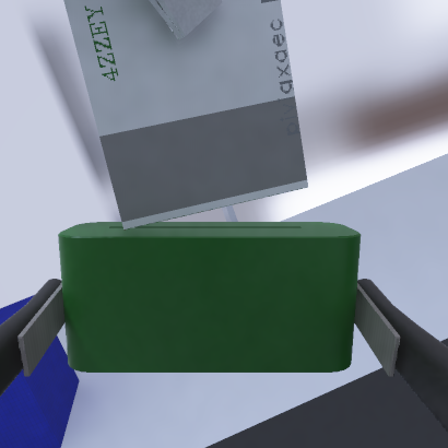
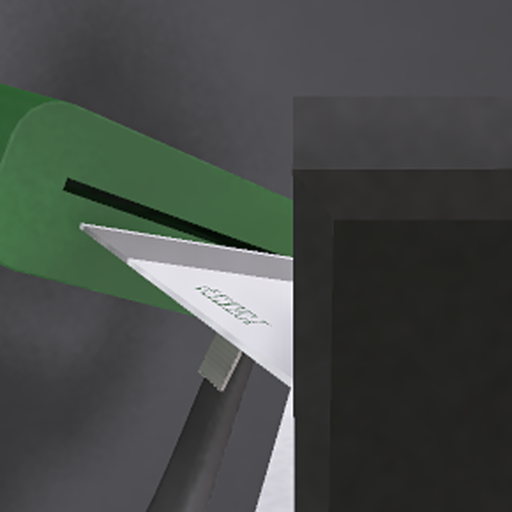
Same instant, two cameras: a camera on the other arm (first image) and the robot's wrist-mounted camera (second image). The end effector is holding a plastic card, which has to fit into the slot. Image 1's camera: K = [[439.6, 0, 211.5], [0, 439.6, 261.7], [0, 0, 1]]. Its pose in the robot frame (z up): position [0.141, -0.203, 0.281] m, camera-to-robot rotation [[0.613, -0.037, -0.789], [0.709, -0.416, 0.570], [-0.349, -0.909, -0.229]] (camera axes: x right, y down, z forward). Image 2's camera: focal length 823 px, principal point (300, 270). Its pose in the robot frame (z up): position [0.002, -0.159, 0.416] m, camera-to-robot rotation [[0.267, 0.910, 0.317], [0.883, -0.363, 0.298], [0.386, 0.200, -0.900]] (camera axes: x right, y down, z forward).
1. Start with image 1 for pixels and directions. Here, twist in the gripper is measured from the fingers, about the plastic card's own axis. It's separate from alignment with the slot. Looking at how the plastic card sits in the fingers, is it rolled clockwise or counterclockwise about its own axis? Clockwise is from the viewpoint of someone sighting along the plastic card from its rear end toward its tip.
Clockwise

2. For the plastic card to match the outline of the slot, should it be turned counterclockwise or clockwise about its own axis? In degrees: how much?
10° clockwise

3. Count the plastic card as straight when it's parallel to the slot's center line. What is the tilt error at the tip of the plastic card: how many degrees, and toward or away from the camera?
2° away from the camera

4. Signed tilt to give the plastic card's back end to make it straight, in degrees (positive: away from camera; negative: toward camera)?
+2°

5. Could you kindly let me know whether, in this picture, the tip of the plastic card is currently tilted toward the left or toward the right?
The tip is tilted toward the right.

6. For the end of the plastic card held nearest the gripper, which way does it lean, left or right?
left

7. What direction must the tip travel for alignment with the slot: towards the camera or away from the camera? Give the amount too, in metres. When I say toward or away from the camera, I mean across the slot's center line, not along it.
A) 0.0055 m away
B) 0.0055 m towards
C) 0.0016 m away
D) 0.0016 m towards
C

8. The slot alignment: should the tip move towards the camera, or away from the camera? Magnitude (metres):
0.0016 m away

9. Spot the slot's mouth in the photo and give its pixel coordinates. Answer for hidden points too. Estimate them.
(205, 227)

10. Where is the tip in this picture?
(218, 208)

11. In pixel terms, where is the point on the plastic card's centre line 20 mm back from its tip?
(203, 136)

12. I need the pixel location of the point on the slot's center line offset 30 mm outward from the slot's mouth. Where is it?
(204, 118)

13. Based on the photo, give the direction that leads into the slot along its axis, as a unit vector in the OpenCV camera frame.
[0.00, 0.98, 0.22]

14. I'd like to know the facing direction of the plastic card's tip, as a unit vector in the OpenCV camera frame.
[0.20, 0.95, 0.25]

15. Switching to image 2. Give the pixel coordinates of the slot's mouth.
(187, 227)

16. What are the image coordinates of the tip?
(215, 247)

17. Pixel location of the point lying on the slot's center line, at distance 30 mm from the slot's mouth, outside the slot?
(288, 269)

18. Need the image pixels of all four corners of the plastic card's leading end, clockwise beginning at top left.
(88, 224), (324, 262), (323, 266), (86, 229)

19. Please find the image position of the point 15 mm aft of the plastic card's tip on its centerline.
(251, 267)

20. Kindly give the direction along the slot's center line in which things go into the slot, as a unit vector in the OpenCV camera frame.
[-0.67, -0.27, 0.69]

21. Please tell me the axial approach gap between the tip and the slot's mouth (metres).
0.0057

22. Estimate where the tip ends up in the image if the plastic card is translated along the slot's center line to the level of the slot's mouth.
(198, 240)

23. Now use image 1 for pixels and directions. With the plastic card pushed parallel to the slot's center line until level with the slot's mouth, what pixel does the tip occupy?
(218, 228)

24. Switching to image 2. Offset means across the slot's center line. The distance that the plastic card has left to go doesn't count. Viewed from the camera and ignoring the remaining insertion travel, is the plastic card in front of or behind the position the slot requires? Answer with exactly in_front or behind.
behind
